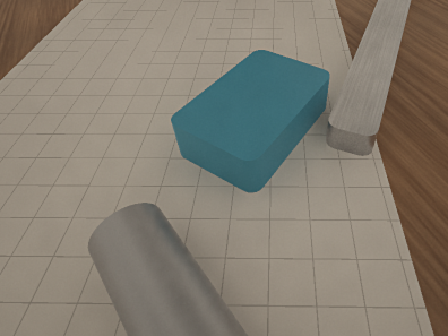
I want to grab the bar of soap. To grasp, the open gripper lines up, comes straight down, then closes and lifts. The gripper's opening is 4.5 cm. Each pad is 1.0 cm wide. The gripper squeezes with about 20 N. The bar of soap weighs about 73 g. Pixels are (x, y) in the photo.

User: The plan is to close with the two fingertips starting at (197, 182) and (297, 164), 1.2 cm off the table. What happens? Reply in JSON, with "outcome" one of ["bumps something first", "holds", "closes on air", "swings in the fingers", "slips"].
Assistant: {"outcome": "slips"}
